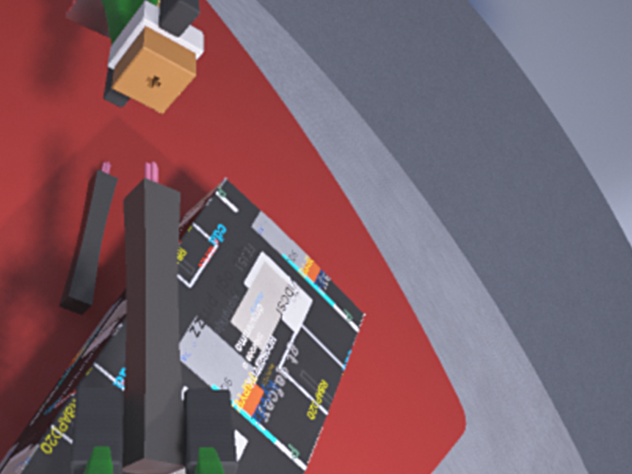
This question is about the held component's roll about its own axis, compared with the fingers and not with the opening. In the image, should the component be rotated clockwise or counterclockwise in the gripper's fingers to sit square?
counterclockwise
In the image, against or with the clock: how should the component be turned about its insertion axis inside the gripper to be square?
against the clock
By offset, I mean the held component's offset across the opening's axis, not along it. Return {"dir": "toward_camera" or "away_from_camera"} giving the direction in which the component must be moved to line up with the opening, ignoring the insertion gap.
{"dir": "toward_camera"}
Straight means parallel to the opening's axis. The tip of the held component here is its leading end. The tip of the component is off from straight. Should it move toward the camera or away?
away
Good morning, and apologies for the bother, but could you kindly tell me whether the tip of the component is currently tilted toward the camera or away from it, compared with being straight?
Toward
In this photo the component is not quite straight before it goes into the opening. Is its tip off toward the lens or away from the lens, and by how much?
Toward the lens, 5°
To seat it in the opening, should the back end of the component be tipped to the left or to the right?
left
